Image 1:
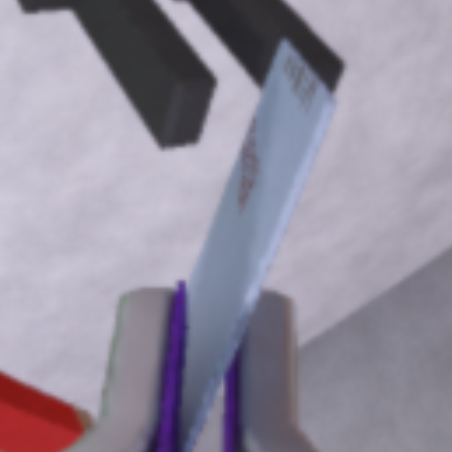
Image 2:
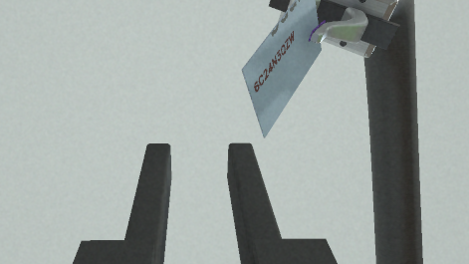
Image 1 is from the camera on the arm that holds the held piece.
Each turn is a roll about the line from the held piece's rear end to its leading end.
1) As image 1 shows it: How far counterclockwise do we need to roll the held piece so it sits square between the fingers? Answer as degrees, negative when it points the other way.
20
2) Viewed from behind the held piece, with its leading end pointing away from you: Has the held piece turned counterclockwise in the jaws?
no
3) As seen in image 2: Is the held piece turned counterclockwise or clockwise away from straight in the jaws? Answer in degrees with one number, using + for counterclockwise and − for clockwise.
20
